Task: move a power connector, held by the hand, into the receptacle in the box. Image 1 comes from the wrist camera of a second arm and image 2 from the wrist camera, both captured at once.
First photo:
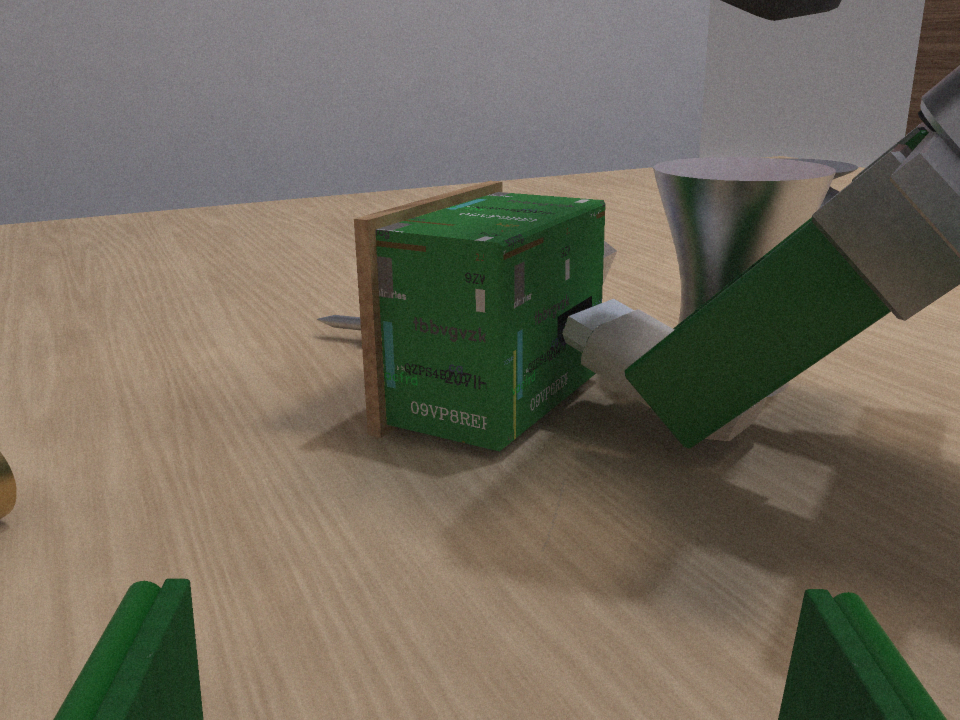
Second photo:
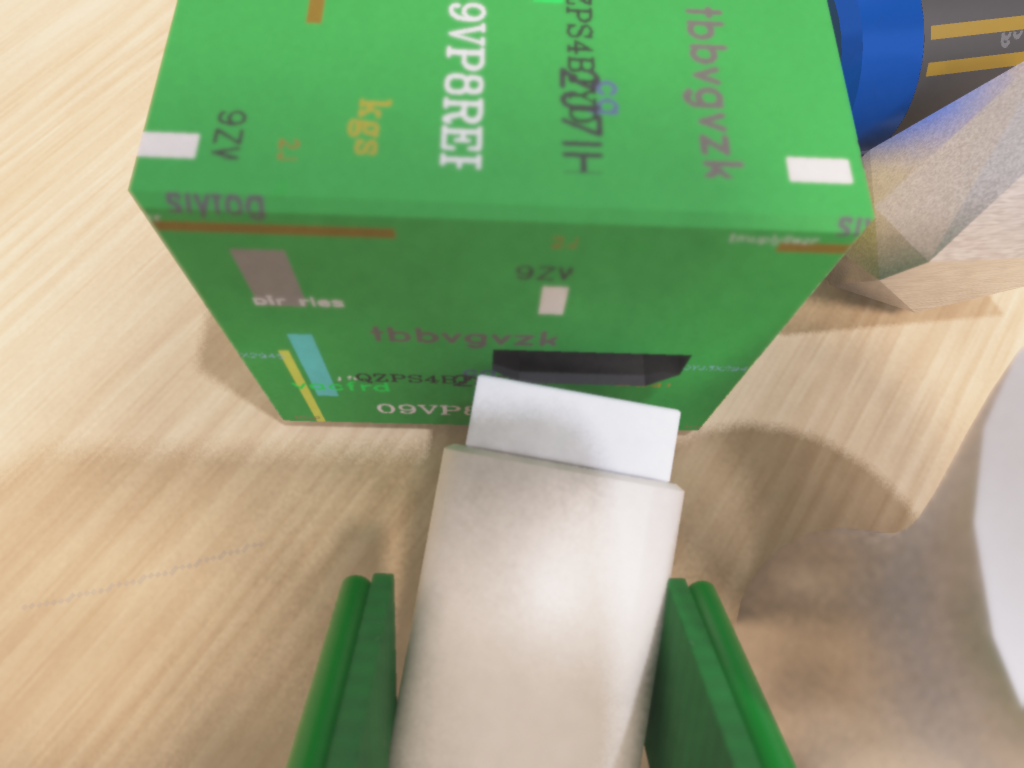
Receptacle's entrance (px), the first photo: (575, 322)
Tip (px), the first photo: (586, 321)
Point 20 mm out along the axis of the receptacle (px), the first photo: (645, 332)
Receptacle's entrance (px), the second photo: (587, 369)
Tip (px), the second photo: (575, 394)
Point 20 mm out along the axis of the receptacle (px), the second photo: (593, 536)
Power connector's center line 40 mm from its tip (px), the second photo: (514, 747)
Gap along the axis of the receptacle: 4 mm
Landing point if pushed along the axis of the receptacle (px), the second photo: (574, 364)
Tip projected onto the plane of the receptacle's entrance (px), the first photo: (572, 319)
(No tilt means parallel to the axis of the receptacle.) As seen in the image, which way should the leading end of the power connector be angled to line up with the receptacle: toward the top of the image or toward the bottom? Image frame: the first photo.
bottom
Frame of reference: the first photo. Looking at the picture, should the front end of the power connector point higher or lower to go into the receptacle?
lower
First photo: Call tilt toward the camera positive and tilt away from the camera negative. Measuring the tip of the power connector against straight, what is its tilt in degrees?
-2°
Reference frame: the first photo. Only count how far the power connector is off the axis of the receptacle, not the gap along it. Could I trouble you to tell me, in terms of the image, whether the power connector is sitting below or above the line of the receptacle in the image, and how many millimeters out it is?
Above, 1 mm
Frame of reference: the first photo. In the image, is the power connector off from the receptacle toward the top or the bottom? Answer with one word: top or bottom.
top
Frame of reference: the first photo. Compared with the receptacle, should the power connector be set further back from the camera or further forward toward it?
Further back
